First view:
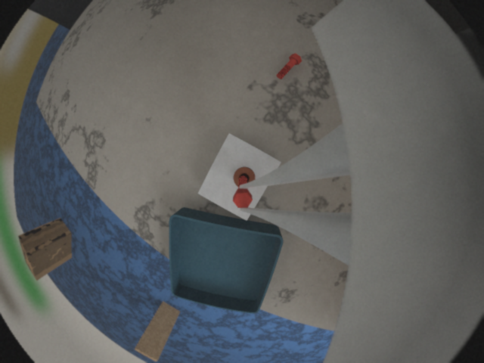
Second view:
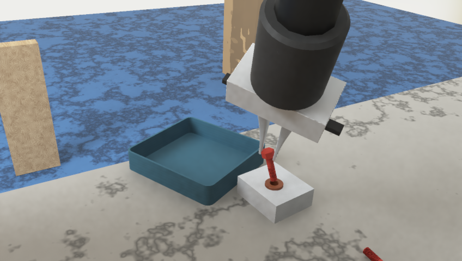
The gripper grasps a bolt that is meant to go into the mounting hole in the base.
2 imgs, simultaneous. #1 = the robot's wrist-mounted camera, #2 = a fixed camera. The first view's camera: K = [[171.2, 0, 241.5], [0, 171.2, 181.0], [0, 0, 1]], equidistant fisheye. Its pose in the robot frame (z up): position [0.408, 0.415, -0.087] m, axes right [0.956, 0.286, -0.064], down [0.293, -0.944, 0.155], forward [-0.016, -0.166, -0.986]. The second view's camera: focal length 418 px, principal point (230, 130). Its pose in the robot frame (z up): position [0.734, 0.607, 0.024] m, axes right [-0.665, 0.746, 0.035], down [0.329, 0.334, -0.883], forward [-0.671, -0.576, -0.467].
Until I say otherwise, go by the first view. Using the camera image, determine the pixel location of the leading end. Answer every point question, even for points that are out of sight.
(243, 179)
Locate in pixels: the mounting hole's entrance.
(244, 178)
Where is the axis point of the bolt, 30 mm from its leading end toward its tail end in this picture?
(242, 195)
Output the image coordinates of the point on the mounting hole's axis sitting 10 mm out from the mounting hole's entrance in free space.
(243, 179)
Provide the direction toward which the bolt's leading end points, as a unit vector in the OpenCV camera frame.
[0.02, -0.41, 0.91]
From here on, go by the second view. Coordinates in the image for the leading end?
(273, 179)
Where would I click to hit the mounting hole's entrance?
(274, 182)
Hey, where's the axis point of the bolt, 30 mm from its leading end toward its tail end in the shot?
(268, 156)
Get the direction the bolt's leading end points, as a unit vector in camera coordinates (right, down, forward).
[0.23, 0.89, 0.39]
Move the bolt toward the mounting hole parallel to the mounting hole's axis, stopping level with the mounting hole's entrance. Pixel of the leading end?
(273, 182)
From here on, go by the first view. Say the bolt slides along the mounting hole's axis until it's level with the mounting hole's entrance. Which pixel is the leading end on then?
(243, 179)
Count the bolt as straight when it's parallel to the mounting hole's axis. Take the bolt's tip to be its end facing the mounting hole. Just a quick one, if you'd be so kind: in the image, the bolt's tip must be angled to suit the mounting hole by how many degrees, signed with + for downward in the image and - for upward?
+15°
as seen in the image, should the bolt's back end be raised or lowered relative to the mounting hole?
it should be raised.
